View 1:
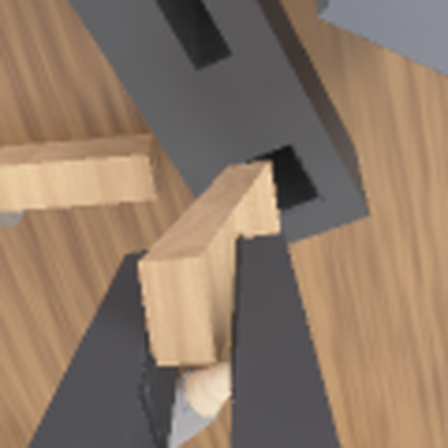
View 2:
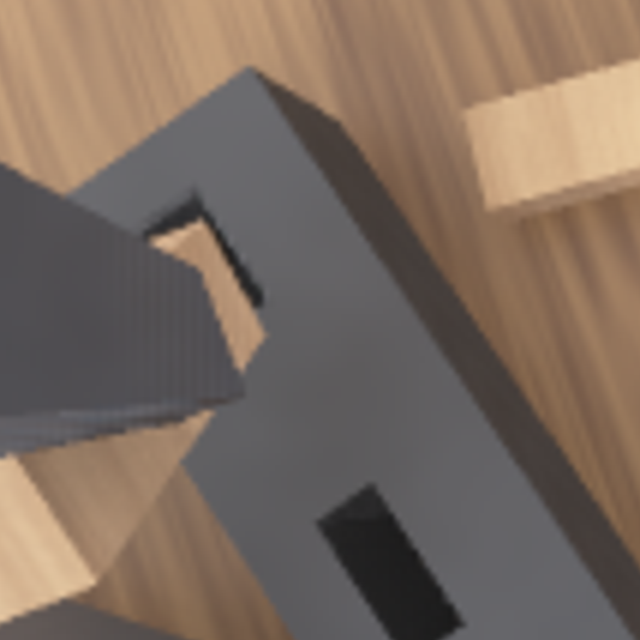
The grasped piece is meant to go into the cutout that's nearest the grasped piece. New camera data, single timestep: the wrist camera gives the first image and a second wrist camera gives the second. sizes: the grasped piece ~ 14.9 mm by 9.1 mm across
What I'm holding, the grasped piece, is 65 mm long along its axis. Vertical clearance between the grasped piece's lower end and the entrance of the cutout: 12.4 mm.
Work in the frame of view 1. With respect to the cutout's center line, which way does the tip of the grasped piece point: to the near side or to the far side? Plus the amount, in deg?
Far side, 26°
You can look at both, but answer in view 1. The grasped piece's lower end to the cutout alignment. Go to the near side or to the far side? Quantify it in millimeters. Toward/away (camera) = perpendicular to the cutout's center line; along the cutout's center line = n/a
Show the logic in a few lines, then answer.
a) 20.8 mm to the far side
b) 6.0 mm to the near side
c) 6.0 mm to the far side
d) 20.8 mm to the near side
View 1: tip at (254,197), cutout at (283,182)
View 2: tip at (198,293), cutout at (192,271)
Let g be the gap along the axis, d the offset away from view 1's camera, and s the offset to the right in view 1
s ≈ -6.6 mm
In view 1 it looks 2.9 mm out along the axis: 0.62 g + 0.78 d + 0.02 s = 2.9
In view 2 it looks 2.2 mm across the axis (down is positive): -0.88 d + 0.47 s = 2.2
Solving: g = 12.5 mm, d = -6.0 mm
Answer: c
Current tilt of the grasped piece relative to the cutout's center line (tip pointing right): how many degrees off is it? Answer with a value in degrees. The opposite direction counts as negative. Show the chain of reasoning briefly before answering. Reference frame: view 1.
Tip at (254,197)
50 mm back along its center line: (200,276)
If it were straight, that would be at (260,397)
The difference has a component of 51.1 px left
At about 6.24 px/mm, that's 51.1 / 6.24 = 8.2 mm
Its rear end leans asin(8.2 / 50) = 9° that way, so its tip points right
Answer: 9
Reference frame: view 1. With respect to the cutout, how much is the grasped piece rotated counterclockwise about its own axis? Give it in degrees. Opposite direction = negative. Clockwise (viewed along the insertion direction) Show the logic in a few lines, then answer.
Across its tip, its midline runs from (234,199) to (275,195)
Matched to the cutout, that would run from (235,204) to (273,190)
So it's rolled about 14° clockwise
Answer: -14
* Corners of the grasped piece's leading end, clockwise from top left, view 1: (228,166), (269,161), (280,229), (239,233)
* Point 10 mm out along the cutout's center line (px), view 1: (285,210)
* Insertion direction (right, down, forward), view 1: [0.04, -0.46, 0.89]
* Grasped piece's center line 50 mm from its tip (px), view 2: (51,449)
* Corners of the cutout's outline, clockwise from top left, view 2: (121,243), (192,192), (263,300), (191,351)
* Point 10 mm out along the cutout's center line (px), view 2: (146,259)
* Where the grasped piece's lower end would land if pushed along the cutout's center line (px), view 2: (250,306)
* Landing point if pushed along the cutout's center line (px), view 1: (253,162)
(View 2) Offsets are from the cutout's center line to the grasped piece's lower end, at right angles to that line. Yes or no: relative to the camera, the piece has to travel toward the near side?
No
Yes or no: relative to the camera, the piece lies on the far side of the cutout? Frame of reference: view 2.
No
